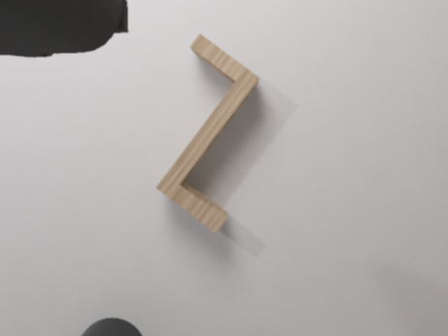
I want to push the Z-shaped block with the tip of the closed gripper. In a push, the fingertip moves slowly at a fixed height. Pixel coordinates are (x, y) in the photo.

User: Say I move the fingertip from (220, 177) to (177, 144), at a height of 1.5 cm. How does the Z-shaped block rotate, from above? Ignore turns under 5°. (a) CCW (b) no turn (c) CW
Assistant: c
